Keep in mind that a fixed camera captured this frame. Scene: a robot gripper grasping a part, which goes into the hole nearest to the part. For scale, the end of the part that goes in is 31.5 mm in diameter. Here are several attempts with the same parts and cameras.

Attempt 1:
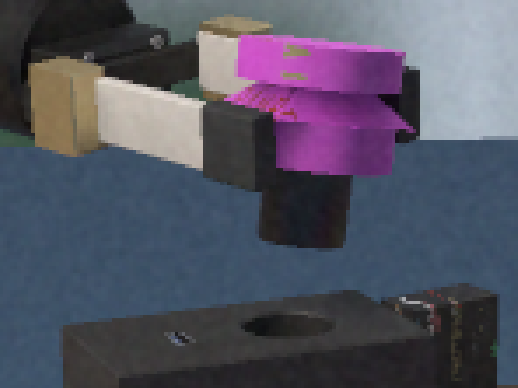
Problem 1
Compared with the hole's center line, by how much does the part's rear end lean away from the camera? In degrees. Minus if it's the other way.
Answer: 6
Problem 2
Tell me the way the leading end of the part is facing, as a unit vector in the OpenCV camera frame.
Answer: [-0.11, 0.99, 0.13]

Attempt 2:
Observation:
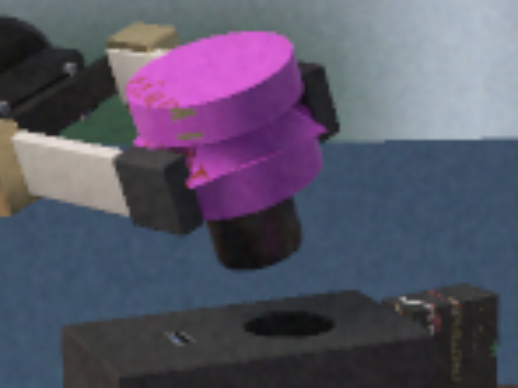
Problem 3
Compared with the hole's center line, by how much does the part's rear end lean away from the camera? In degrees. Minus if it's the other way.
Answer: -13
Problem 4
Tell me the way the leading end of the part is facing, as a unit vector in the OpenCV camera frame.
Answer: [0.25, 0.87, 0.43]

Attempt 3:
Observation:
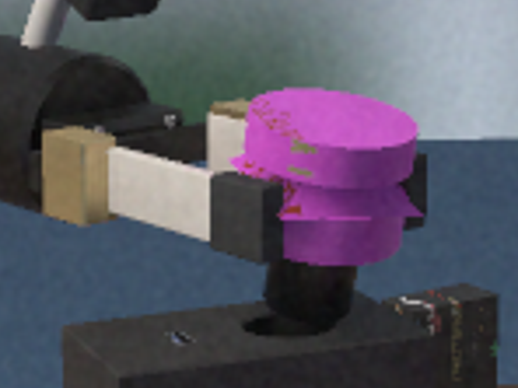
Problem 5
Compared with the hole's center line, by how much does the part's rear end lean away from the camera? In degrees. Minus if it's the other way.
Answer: -9
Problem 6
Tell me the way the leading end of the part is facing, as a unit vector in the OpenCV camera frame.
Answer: [-0.12, 0.92, 0.38]

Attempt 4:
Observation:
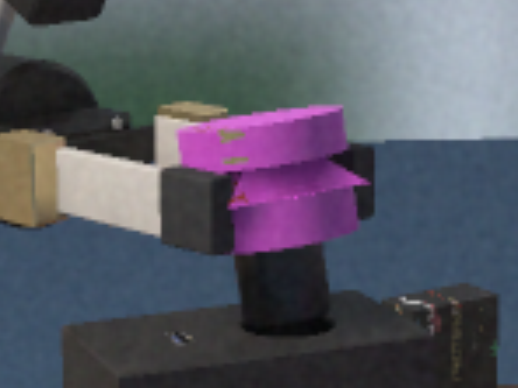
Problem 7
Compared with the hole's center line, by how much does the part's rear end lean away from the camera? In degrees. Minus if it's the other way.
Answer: 6
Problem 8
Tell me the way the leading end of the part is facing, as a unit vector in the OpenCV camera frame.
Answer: [0.14, 0.98, 0.12]

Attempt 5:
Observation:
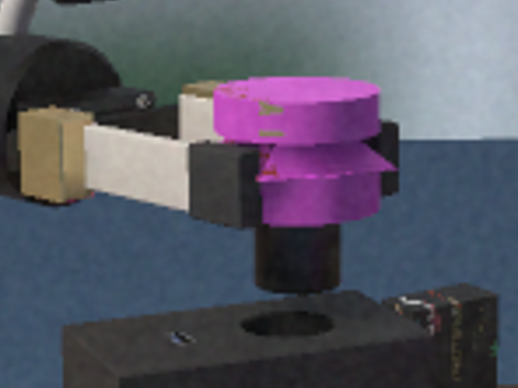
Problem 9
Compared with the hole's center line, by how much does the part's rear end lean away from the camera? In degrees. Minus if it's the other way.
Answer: 1
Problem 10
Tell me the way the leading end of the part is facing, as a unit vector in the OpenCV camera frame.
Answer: [0.01, 0.98, 0.22]

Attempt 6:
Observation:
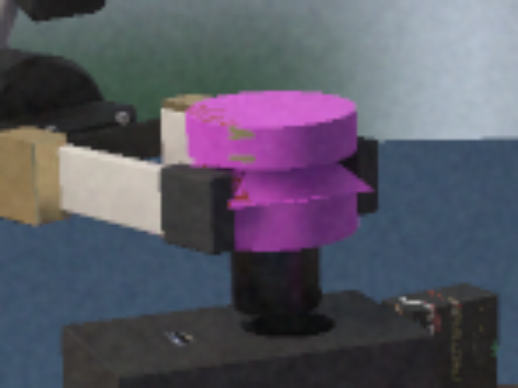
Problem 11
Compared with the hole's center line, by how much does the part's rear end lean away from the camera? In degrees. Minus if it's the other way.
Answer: -2
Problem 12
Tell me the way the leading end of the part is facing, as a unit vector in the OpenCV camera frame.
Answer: [0.03, 0.96, 0.27]

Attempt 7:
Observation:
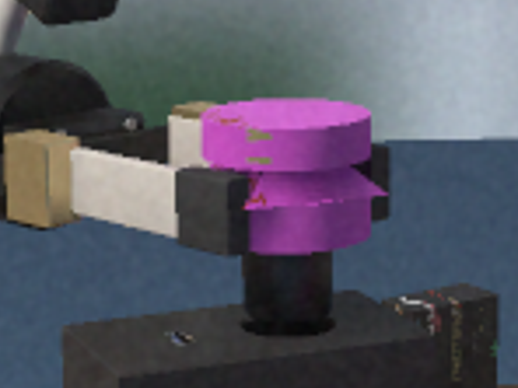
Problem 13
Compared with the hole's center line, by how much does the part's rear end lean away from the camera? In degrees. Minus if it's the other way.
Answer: 0
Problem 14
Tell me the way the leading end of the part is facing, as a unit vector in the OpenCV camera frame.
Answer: [0.02, 0.97, 0.23]

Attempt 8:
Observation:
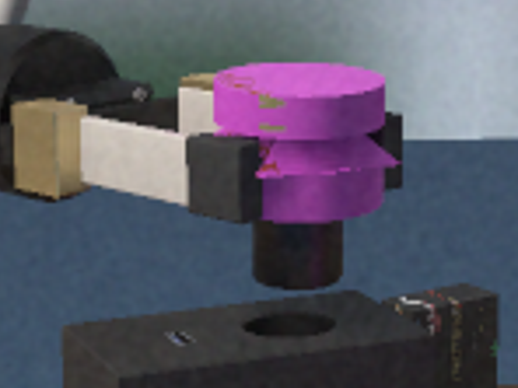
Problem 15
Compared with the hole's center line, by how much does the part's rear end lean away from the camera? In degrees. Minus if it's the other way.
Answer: -2
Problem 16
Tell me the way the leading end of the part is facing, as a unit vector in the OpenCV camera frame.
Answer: [-0.01, 0.96, 0.27]
